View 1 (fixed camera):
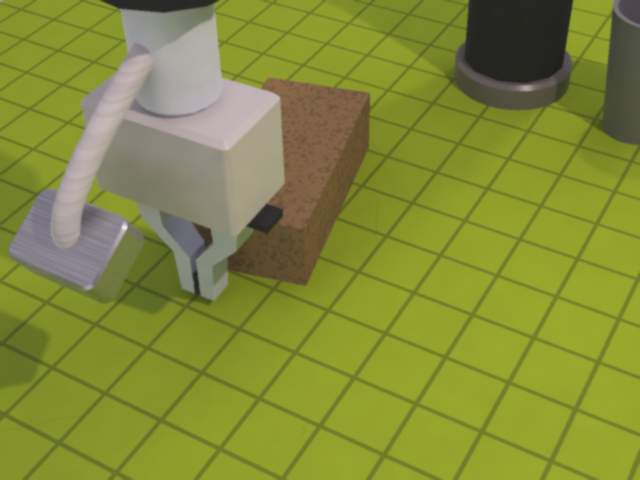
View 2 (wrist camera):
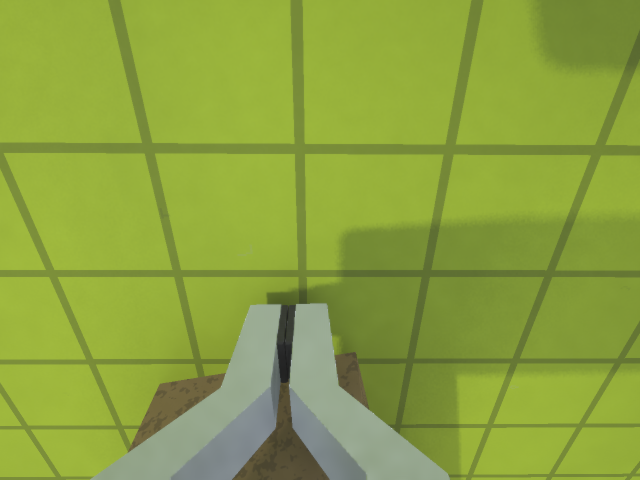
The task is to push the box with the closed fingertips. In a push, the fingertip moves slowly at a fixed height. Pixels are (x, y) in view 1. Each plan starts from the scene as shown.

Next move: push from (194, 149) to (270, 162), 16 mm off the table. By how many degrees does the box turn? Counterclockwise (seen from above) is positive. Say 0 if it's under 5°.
-20

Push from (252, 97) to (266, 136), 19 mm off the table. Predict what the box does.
It slides, and turns clockwise by about 15° (seen from above).

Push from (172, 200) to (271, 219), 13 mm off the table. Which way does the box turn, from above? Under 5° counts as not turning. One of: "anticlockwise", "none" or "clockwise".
anticlockwise

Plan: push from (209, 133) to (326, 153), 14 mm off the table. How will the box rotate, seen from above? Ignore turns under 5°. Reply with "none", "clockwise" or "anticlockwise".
clockwise

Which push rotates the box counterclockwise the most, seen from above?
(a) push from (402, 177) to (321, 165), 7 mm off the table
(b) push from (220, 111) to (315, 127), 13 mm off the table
(a)
